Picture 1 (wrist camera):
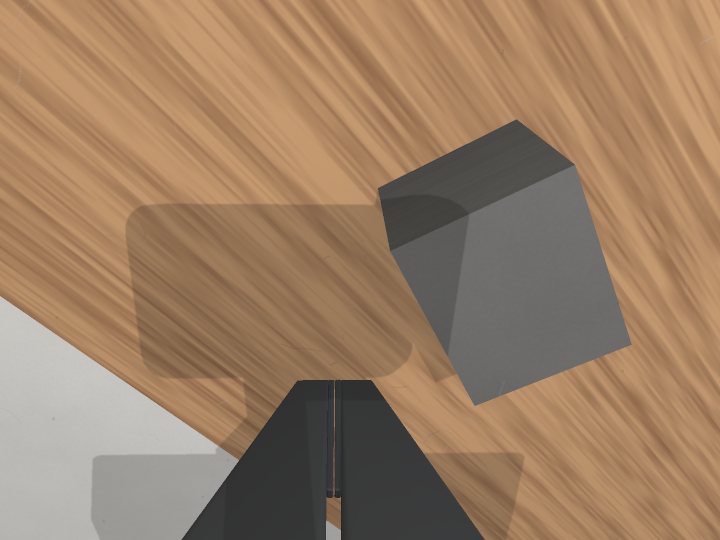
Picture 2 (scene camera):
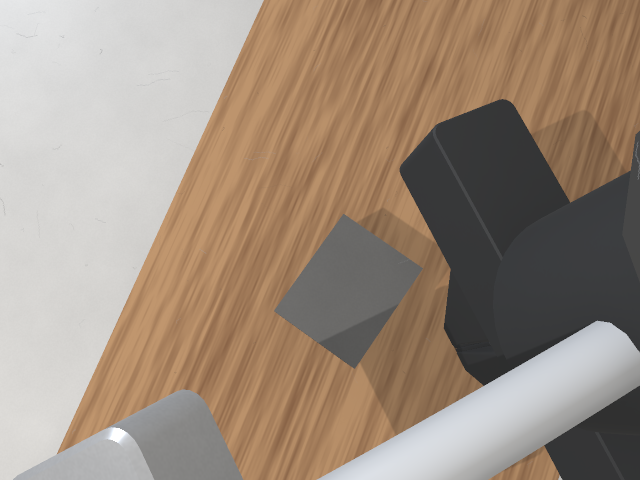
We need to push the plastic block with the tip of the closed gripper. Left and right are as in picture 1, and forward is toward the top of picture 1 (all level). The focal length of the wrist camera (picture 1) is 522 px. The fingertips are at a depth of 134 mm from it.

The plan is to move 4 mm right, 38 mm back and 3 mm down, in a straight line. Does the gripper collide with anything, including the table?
No

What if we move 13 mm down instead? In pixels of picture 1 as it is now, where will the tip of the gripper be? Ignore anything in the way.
(336, 351)

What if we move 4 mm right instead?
(351, 383)

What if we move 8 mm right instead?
(364, 383)
